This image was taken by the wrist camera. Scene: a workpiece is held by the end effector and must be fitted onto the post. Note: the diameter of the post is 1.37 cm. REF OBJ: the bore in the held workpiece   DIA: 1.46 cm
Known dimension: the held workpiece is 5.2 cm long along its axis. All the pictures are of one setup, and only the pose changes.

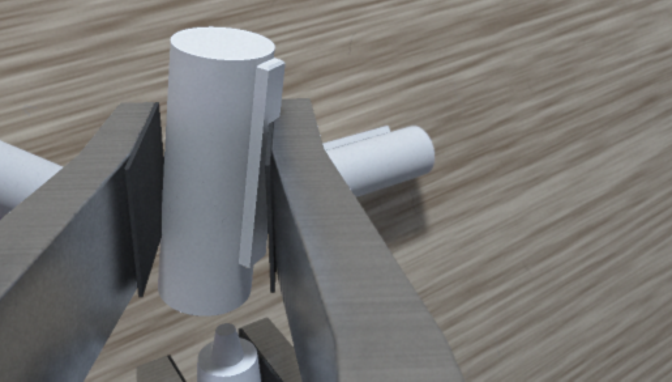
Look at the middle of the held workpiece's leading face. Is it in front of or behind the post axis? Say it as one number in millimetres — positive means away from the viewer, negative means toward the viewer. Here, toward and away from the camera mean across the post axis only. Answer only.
-0.2
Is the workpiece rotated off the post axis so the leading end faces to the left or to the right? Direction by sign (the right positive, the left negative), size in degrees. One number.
-7.1
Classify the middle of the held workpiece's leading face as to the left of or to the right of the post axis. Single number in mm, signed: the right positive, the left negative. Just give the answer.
-3.6

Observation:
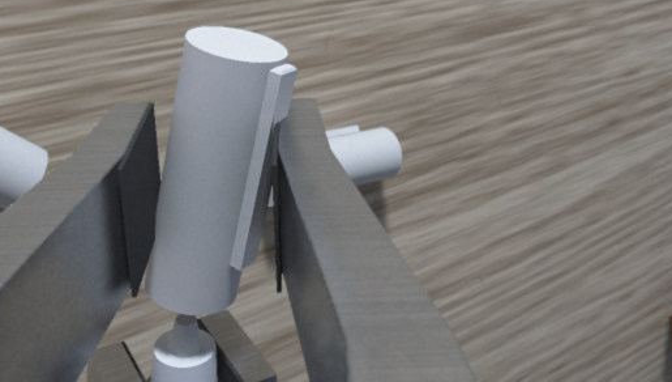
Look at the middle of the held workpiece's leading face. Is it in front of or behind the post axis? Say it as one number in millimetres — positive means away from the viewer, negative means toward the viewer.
+2.1
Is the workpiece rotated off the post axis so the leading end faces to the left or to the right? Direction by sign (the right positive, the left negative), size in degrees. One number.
-7.4
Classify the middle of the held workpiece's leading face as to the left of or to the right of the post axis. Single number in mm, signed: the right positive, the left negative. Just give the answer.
+0.8

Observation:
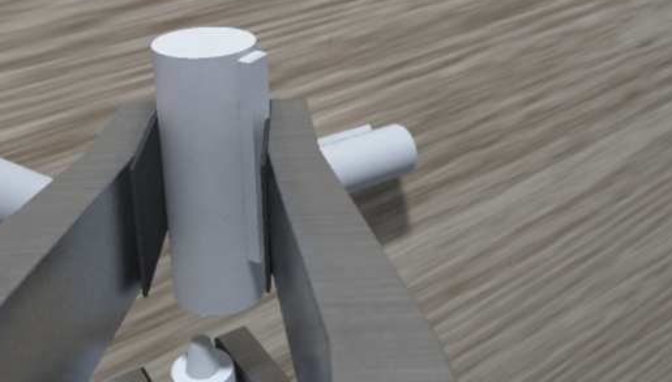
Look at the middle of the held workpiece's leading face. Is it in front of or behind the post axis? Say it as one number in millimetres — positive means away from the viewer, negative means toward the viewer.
+3.5
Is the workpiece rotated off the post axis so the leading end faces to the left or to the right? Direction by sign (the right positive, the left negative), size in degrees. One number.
0.0
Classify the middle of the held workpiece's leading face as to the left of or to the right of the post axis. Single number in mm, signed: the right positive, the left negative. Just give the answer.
+4.8

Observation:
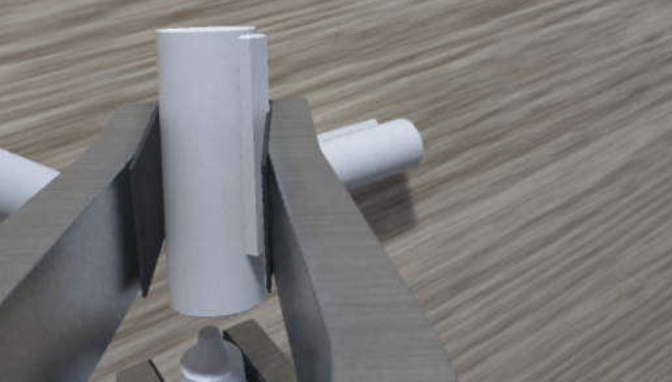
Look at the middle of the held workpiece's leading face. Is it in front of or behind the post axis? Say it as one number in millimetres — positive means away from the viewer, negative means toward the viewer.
-1.3
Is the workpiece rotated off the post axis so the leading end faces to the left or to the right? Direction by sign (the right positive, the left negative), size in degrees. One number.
-1.7
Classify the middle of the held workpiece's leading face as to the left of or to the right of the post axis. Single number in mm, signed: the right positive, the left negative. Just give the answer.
+2.1

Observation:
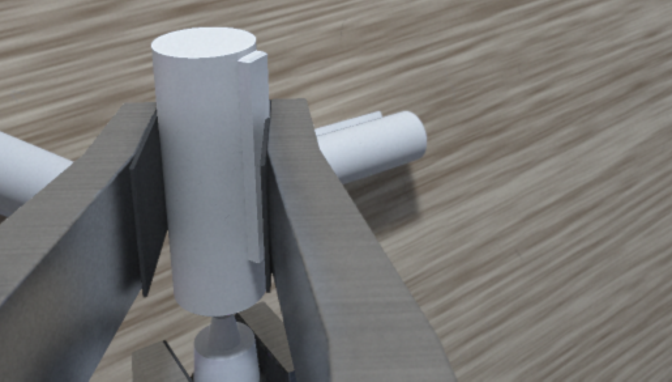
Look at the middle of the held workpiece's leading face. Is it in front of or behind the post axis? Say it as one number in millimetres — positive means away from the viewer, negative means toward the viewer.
0.0
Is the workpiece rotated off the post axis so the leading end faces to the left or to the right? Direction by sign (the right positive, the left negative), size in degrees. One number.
0.0
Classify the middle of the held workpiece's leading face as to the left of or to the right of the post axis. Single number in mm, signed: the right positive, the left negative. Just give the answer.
0.0

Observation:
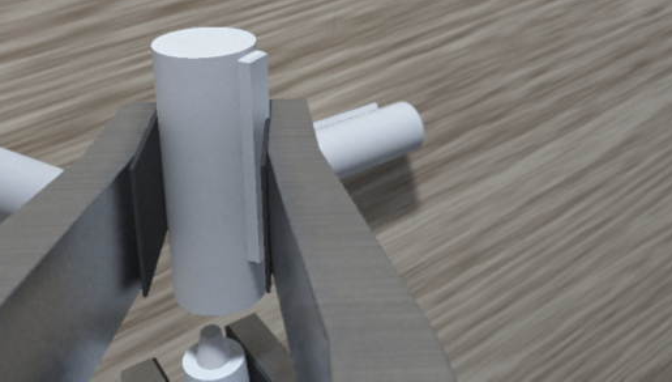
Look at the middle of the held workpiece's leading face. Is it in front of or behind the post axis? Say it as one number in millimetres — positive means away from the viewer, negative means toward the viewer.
+3.5
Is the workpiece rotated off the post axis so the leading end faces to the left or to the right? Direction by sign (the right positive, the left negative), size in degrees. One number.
-2.0
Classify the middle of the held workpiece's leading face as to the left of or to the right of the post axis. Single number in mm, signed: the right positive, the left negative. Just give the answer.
+3.0

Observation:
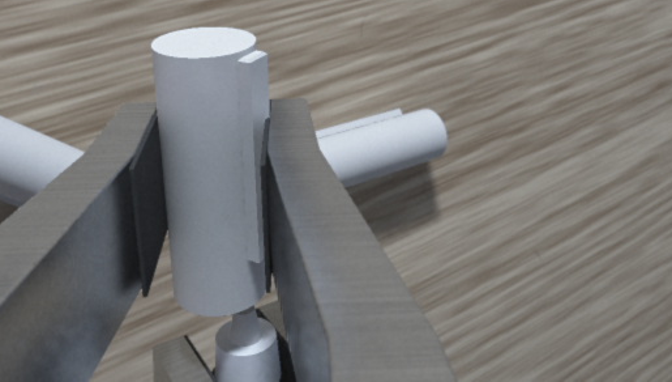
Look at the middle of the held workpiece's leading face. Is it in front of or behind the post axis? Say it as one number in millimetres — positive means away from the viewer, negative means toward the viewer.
+1.2
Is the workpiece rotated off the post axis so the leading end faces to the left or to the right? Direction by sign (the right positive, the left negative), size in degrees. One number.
0.0
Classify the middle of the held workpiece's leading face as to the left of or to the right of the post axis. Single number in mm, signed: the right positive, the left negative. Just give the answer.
-4.4

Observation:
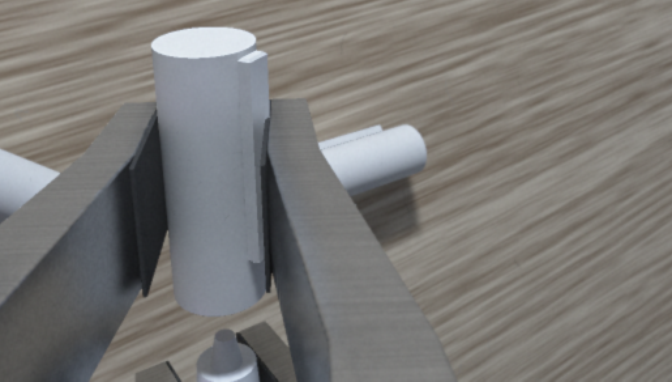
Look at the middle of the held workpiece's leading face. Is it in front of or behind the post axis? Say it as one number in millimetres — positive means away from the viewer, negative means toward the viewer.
-0.3
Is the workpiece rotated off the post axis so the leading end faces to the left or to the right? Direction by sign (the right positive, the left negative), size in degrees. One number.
0.0
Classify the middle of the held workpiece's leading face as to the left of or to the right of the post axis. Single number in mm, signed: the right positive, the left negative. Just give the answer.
-0.1
